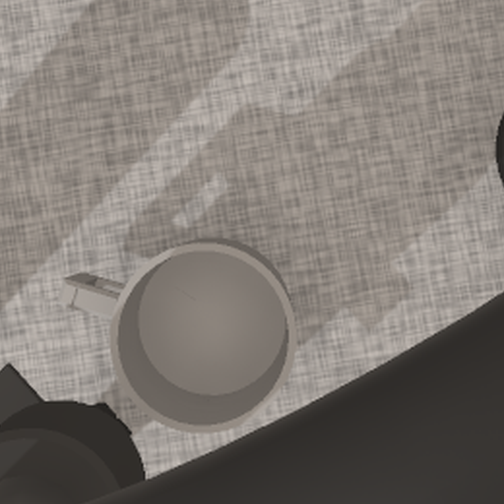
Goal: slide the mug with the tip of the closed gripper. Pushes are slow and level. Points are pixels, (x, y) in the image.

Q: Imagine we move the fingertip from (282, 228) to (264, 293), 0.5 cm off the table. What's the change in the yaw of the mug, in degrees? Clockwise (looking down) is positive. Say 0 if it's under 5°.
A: 18
